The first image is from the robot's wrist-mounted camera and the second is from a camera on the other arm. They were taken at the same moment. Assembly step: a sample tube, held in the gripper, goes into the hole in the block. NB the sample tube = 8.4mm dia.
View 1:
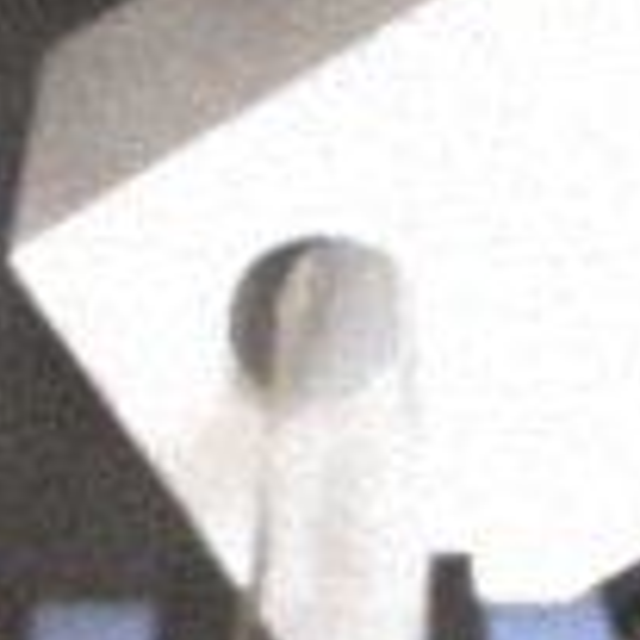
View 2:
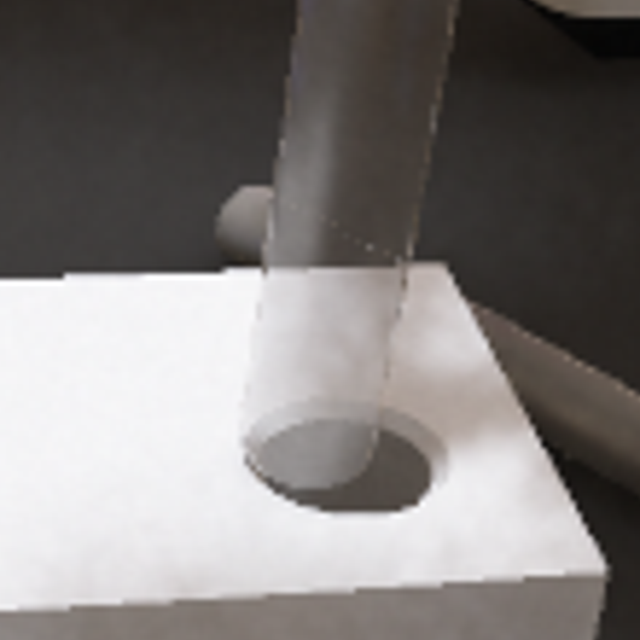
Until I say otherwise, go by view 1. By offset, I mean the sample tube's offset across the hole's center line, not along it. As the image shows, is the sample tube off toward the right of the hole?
Yes
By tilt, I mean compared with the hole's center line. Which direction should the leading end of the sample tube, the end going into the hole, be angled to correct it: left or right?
left
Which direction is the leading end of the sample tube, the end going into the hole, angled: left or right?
right
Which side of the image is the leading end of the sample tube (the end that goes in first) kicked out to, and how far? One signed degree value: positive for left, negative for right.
-4°
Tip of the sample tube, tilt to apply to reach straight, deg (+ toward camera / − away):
4°
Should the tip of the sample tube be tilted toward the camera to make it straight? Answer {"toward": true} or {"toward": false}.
{"toward": true}
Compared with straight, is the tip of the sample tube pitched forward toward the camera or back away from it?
The tip is pitched back away from the camera.
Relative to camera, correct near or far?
Far
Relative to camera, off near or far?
Near
